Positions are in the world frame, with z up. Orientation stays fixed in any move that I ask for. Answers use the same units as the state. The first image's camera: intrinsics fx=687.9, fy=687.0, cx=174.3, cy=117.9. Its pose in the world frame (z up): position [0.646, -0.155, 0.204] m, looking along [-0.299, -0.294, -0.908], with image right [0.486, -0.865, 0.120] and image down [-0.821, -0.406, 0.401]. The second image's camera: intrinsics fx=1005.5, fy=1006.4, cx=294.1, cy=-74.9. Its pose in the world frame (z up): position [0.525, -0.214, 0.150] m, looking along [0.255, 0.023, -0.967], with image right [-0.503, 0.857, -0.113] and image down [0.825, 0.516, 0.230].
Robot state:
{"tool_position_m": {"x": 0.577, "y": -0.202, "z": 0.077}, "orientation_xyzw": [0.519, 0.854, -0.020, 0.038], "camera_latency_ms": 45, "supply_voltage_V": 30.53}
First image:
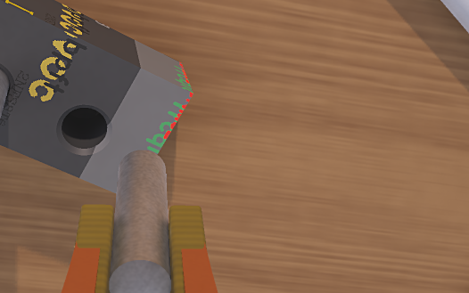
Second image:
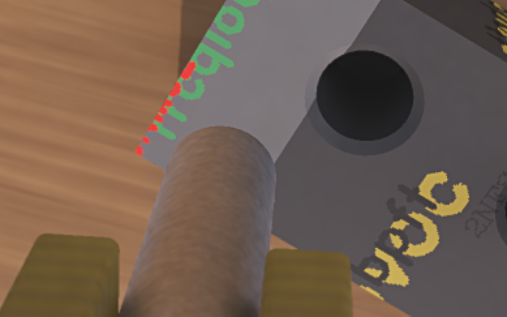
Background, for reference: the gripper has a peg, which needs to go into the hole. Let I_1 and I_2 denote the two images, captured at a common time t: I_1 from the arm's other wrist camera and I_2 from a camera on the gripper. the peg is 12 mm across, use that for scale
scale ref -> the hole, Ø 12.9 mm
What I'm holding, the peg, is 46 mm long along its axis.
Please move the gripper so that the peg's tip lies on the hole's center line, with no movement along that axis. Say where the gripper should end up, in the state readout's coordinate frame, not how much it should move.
{"x": 0.571, "y": -0.189, "z": 0.077}
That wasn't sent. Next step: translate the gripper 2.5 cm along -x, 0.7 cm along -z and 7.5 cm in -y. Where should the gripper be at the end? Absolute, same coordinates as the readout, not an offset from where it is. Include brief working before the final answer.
Now at {"x": 0.577, "y": -0.202, "z": 0.077}
Move by {"x": -0.025, "y": -0.075, "z": -0.007}
x: 0.577 - 0.025 = 0.552
y: -0.202 - 0.075 = -0.277
z: 0.077 - 0.007 = 0.070
Answer: {"x": 0.552, "y": -0.277, "z": 0.070}
